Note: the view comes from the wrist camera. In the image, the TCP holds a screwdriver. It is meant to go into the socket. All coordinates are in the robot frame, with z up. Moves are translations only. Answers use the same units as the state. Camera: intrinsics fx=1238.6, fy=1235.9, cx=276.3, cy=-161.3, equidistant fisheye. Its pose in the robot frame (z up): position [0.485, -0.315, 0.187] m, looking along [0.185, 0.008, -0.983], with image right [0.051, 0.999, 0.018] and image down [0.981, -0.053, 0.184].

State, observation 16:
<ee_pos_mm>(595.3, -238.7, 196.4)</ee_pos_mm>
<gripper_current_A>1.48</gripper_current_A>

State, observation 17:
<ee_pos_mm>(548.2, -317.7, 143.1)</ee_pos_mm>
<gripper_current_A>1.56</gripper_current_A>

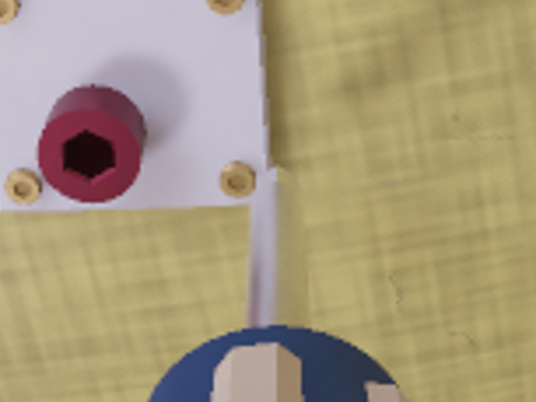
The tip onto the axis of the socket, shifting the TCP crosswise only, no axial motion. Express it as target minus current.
(-6.2, -28.5, 0.0)
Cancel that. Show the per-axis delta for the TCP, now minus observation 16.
(-47.1, -79.0, -53.3)
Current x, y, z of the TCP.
(548.2, -317.7, 143.1)
